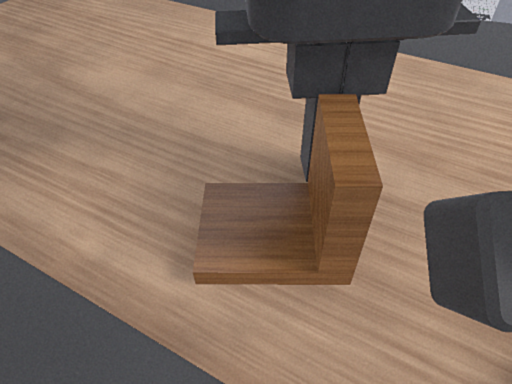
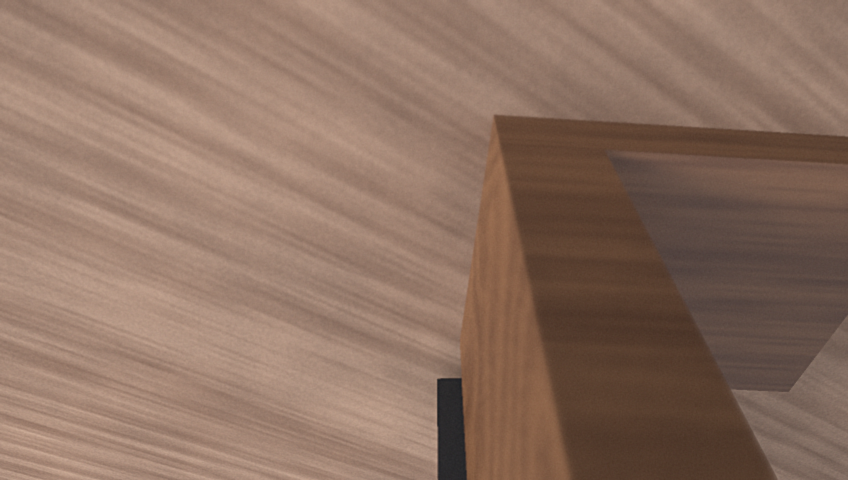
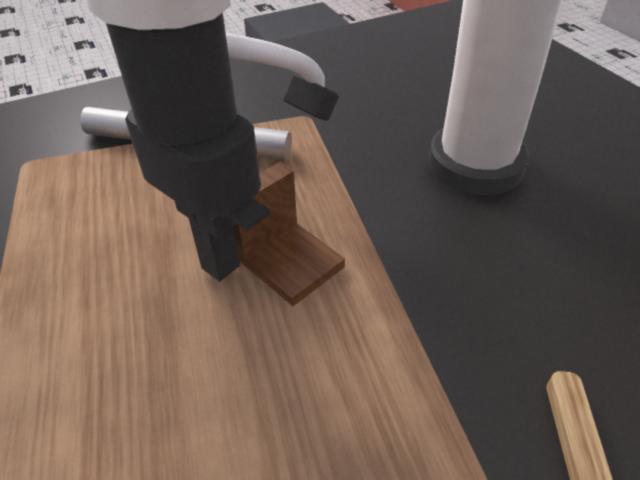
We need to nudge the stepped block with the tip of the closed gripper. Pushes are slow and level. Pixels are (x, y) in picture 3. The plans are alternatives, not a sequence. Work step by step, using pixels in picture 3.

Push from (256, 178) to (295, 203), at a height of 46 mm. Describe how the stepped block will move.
Center of mass: (274, 231)
Looking along the push, its line passes 18 mm left of the center of mass.
Pushing on the left turns it clockwise.
Answer: It slides, and turns clockwise by about 35° (seen from above).

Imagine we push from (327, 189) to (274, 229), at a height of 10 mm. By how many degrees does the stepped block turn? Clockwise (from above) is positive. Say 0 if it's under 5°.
Center of mass: (274, 231)
Looking along the push, its line passes 12 mm right of the center of mass.
Pushing on the right turns it counterclockwise.
Answer: -14

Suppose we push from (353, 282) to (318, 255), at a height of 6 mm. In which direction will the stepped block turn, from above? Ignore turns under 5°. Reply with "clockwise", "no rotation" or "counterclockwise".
Center of mass: (274, 231)
Looking along the push, its line passes 18 mm right of the center of mass.
Pushing on the right turns it counterclockwise.
Answer: counterclockwise

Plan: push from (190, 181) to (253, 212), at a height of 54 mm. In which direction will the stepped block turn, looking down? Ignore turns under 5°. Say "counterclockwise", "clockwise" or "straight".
Center of mass: (274, 231)
Looking along the push, its line passes 17 mm right of the center of mass.
Pushing on the right turns it counterclockwise.
Answer: counterclockwise

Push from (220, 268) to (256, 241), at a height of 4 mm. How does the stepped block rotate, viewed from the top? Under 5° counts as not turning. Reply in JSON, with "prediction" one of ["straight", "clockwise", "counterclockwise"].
Center of mass: (274, 231)
Looking along the push, its line passes 18 mm left of the center of mass.
Pushing on the left turns it clockwise.
Answer: {"prediction": "clockwise"}

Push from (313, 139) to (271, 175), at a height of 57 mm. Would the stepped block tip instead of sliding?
Center of mass: (274, 231)
The push is 57 mm up, and the edge of the base is 28 mm past the center of mass.
Tipping takes table friction over about 0.5, and most tables have less.
Answer: No
